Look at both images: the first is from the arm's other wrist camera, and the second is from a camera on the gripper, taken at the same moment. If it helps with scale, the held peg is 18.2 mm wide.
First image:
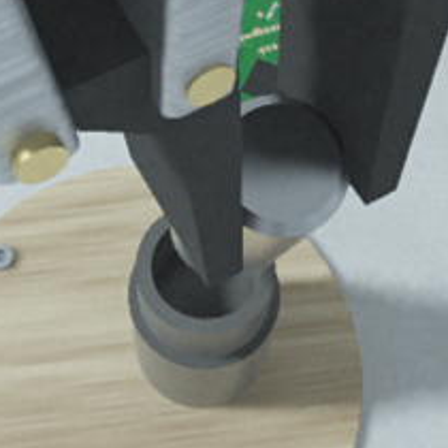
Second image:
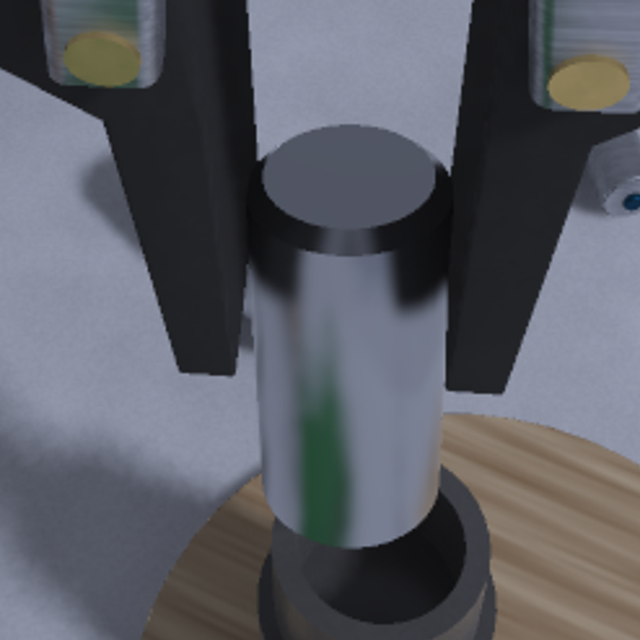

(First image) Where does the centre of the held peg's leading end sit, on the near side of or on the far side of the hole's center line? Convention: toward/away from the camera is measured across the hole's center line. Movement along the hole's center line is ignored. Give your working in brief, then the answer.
The first image: bottom at [225, 226], hole at [205, 265]
The second image: bottom at [350, 486], hole at [380, 542]
Let g be the gap along the axis, d the offset away from the first image's camera, and s the offset to the right in the first image
s ≈ 2.8 mm
In the first image it looks 6.4 mm out along the axis: 0.33 g + 0.94 d - 0.02 s = 6.4
In the second image it looks 5.2 mm out along the axis: 0.44 g - 0.77 d + 0.47 s = 5.2
Solving: g = 12.9 mm, d = 2.3 mm
Answer: Far side
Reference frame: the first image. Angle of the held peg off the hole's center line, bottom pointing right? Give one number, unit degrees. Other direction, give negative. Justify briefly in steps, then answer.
Bottom at [225, 226]
30 mm back along its center line: [264, 182]
If it were straight, that would be at [233, 142]
The difference has a component of 33.4 px right
At about 7.52 px/mm, that's 33.4 / 7.52 = 4.4 mm
Its top leans asin(4.4 / 30) = 8° that way, so its bottom points left
Answer: -8
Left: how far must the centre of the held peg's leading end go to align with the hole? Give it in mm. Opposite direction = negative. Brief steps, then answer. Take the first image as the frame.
Bottom at [225, 226], hole at [205, 265]
Gap along the axis ≈ 13.0 mm
Pushed straight in, it lands at [222, 254]
Its miss has a component of 16.2 px right
Scale that way ≈ 5.84 px/mm
Offset = 16.2 / 5.84 = 2.8 mm
Answer: 2.8
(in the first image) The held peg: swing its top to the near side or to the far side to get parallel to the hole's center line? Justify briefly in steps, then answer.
Bottom at [225, 226]
30 mm back along its center line: [264, 182]
If it were straight, that would be at [233, 142]
The difference has a component of 34.2 px to the near side
At about 6.78 px/mm, that's 34.2 / 6.78 = 5.0 mm
Its top leans asin(5.0 / 30) = 10° that way, so its bottom points to the far side
Answer: Far side
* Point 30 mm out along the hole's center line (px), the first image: [209, 195]
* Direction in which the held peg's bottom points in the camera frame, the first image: [-0.14, 0.31, 0.94]
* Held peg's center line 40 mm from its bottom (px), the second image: [348, 179]
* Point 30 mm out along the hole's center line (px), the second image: [391, 400]
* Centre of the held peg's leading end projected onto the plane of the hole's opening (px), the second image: [348, 543]
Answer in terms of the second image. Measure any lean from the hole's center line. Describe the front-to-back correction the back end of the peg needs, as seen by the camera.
Leaning toward the camera
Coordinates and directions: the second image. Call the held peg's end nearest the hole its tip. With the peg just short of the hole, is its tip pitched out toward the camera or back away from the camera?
Out toward the camera
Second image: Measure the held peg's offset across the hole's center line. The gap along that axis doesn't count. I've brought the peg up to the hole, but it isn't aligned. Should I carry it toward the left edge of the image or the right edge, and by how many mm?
The right edge, 3.6 mm
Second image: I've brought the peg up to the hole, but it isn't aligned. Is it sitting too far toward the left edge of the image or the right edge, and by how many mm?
The left edge, 3.6 mm
